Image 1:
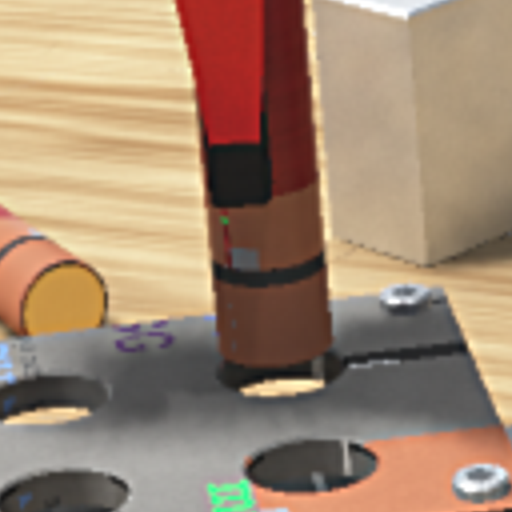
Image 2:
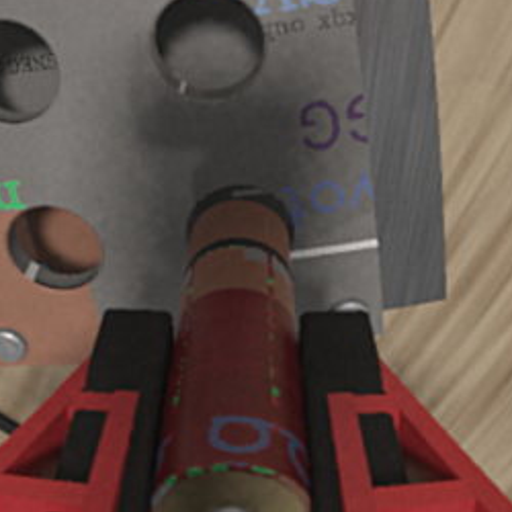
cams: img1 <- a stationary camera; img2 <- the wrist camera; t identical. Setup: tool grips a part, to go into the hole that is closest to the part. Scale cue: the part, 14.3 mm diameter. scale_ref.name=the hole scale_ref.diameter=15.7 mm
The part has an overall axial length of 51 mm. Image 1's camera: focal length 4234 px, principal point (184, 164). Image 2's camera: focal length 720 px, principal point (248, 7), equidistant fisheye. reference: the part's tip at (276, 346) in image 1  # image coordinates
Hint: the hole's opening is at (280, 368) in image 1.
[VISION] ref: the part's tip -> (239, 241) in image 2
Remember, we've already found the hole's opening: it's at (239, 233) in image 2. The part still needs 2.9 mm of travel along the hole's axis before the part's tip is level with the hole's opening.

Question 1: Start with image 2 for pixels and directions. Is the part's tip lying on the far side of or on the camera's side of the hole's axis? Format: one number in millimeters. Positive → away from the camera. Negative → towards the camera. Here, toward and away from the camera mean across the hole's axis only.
-0.4
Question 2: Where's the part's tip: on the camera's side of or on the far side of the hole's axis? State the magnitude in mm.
0.4 mm to the camera's side
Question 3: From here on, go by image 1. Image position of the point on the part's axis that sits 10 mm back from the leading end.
(269, 272)
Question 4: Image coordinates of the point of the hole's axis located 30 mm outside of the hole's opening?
(260, 141)
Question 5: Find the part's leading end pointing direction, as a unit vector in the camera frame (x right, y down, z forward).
[0.09, 0.93, 0.35]
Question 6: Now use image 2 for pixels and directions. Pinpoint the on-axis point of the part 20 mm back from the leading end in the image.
(237, 323)
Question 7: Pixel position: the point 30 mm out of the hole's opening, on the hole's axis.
(236, 362)
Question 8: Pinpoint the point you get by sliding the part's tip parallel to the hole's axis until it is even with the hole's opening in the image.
(239, 231)
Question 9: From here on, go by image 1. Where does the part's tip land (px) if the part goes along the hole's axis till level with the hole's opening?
(278, 368)
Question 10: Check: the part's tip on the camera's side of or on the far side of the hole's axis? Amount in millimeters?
0.0 mm
